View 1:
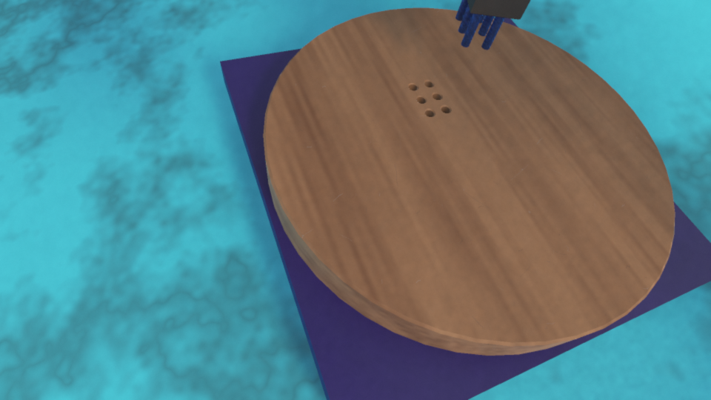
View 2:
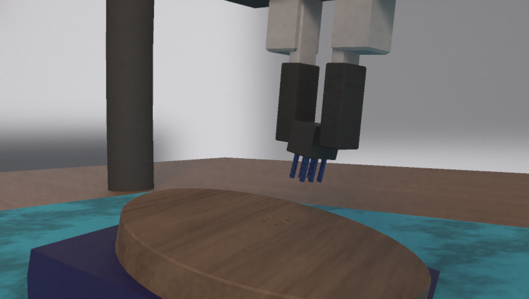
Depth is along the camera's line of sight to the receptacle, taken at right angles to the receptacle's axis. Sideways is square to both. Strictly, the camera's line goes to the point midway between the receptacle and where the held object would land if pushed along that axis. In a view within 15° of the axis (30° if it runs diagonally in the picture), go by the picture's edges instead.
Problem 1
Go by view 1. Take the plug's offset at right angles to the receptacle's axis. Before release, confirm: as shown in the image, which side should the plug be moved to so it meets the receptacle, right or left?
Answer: Left
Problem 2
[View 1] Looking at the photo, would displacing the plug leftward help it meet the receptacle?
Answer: Yes
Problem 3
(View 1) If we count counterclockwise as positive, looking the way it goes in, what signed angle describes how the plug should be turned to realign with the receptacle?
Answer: 22°
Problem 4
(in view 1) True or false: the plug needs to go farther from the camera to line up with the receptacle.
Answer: False
